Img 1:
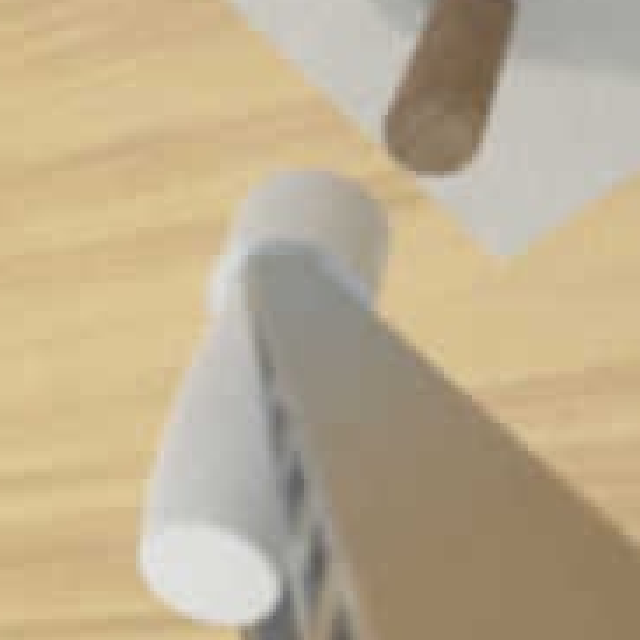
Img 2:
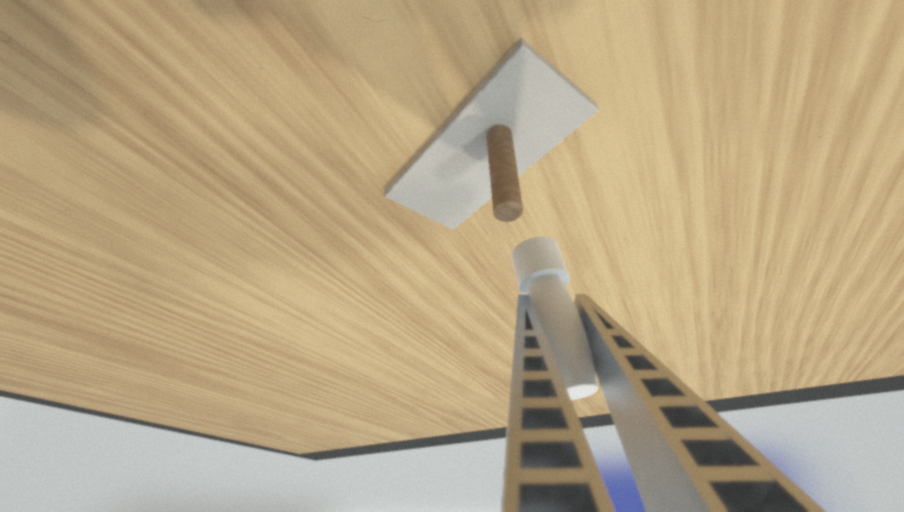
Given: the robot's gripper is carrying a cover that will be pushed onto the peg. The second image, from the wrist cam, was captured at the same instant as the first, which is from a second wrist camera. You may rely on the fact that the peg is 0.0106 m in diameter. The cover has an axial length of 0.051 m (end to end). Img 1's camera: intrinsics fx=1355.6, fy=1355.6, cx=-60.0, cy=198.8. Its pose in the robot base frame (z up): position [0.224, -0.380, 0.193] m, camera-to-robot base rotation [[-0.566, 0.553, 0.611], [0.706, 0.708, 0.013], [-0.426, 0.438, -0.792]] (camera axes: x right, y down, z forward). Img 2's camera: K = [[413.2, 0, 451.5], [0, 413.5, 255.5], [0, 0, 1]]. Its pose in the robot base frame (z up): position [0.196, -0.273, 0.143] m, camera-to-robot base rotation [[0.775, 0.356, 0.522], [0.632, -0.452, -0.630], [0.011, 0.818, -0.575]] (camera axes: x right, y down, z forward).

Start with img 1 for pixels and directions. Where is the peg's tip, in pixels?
(430, 139)
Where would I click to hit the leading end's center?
(313, 232)
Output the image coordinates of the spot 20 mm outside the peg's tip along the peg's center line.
(401, 221)
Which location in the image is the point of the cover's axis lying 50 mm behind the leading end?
(209, 568)
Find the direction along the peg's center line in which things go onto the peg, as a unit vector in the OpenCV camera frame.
[0.43, -0.44, 0.79]
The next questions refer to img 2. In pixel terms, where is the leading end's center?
(534, 251)
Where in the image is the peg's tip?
(508, 215)
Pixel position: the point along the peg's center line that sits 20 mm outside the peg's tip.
(514, 262)
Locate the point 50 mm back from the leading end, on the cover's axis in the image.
(576, 390)
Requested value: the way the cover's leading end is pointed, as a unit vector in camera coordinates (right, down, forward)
[-0.12, -0.78, 0.61]
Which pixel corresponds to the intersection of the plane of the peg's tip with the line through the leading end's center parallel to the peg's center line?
(531, 232)
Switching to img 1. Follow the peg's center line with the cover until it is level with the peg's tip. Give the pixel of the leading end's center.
(329, 197)
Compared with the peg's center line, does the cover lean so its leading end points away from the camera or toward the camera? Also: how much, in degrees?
toward, 5 degrees
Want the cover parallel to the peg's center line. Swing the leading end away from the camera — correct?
yes
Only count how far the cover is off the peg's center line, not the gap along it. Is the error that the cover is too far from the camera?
Yes
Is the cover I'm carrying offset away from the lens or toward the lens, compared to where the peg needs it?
It's offset away from the lens.
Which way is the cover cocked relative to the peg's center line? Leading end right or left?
left
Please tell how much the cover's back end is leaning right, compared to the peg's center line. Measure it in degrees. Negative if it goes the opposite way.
4
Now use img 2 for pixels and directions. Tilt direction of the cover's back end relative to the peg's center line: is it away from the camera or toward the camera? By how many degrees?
toward, 1 degree
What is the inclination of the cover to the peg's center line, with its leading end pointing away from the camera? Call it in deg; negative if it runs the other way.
1
